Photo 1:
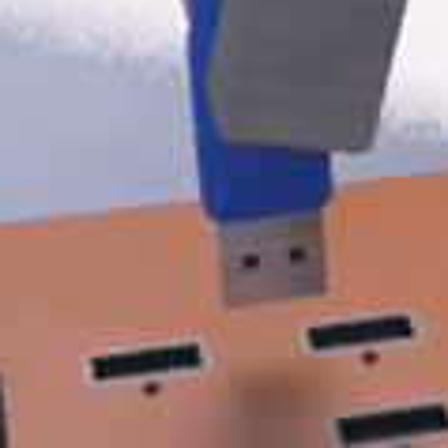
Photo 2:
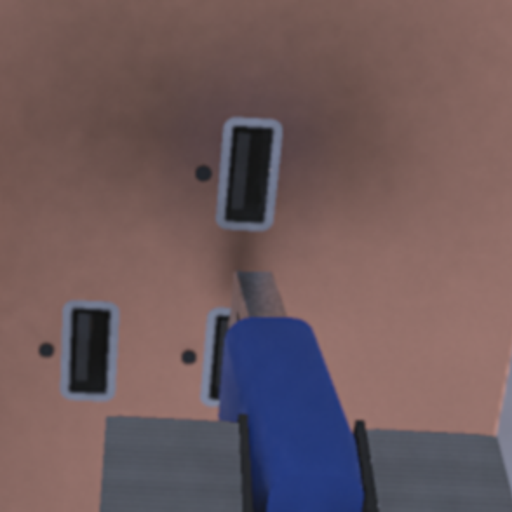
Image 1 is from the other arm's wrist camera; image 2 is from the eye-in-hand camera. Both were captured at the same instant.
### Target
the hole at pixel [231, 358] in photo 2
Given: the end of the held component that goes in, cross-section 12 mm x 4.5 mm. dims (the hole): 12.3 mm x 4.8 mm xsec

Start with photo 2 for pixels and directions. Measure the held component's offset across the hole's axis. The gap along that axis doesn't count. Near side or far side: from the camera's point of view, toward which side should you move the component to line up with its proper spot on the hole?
Far side

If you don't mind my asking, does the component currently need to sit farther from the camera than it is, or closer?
farther

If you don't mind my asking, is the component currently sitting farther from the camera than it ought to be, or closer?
closer

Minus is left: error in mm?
2.5 mm

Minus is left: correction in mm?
-2.5 mm

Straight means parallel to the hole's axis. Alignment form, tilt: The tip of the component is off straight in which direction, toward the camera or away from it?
The tip is off straight by 2° away from the camera.

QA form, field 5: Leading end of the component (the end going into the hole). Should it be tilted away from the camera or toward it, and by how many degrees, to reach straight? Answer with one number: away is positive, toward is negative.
-2°

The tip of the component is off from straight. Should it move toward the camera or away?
toward

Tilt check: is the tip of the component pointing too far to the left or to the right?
left

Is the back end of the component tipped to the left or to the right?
right

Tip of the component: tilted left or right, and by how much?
Left by 5°
